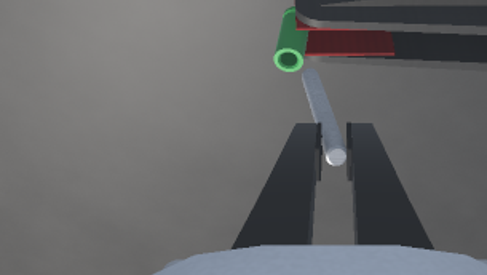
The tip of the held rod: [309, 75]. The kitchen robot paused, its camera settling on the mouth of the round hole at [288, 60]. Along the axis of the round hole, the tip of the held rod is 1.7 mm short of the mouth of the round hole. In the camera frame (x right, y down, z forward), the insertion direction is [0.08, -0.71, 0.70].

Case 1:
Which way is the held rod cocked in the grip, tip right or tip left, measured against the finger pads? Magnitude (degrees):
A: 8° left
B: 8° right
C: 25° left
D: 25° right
A
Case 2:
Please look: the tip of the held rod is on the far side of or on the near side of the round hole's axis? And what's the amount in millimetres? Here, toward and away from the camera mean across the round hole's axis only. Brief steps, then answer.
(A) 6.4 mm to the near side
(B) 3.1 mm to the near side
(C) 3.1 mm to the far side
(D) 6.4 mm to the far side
Tip at [309, 75], round hole at [288, 60]
Gap along the axis ≈ 1.7 mm
Pushed straight in, it lands at [310, 72]
Its miss has a component of 7.6 px to the far side
Scale that way ≈ 2.47 px/mm
Offset = 7.6 / 2.47 = 3.1 mm
Answer: C
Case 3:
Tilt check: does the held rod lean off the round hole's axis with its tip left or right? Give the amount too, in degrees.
Left, 9°
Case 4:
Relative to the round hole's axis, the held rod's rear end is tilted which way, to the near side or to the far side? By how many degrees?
Near side, 23°
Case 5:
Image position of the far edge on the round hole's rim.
[287, 67]
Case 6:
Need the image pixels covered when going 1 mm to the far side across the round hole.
2.5
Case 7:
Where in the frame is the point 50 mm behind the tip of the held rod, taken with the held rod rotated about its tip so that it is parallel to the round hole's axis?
[290, 197]
